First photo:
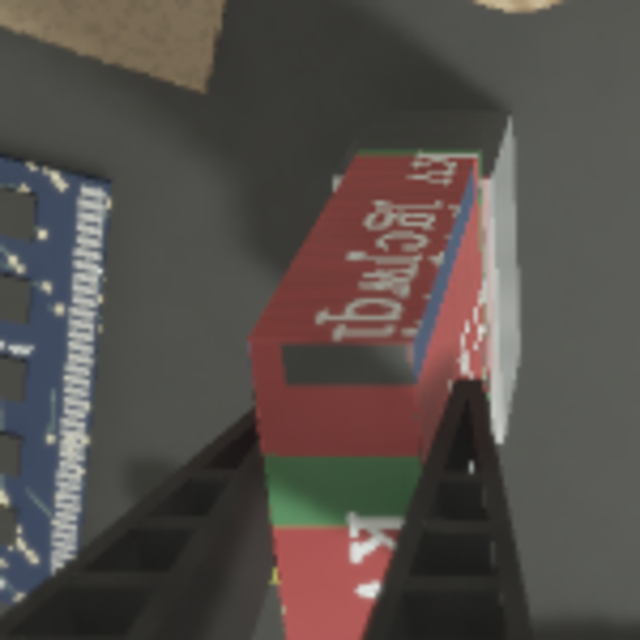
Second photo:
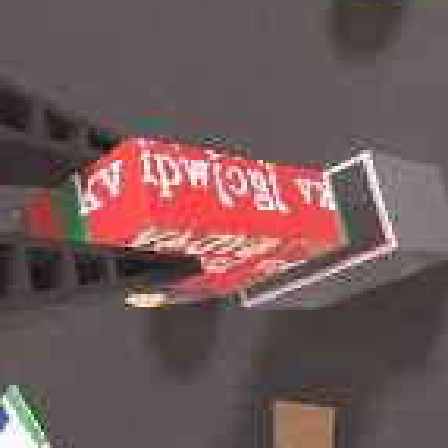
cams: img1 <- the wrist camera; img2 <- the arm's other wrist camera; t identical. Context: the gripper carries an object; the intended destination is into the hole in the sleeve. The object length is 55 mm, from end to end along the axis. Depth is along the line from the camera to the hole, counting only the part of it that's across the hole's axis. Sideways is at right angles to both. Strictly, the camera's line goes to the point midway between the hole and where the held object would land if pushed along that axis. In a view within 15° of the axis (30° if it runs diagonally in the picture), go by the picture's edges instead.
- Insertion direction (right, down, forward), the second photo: [0.71, 0.03, 0.70]
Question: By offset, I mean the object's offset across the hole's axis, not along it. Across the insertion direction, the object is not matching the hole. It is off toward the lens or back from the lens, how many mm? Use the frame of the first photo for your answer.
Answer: Toward the lens, 6.3 mm.
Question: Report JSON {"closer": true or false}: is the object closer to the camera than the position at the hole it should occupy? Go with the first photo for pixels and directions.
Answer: {"closer": true}
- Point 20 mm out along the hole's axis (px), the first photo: [396, 387]
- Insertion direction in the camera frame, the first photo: [0.02, -0.45, 0.89]
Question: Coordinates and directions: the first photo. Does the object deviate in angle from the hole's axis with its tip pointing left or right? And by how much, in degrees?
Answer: Left, 0.3°
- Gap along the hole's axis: 0.2 mm
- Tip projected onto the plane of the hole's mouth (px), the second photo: [276, 238]
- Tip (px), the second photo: [275, 238]
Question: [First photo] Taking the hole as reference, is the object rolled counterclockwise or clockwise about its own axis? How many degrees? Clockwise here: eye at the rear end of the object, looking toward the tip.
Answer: 0.0°
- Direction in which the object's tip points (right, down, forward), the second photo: [0.71, 0.04, 0.70]
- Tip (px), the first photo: [427, 273]
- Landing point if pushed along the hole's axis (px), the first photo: [427, 272]
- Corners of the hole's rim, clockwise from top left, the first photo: [343, 186], [481, 187], [492, 435], [365, 434]
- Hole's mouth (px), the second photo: [301, 233]
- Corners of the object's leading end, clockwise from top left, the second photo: [210, 233], [330, 174], [350, 244], [225, 296]
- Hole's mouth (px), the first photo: [421, 316]
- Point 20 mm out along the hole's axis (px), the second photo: [239, 227]
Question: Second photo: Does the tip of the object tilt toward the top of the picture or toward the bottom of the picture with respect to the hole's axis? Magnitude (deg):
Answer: Down, 0.3°
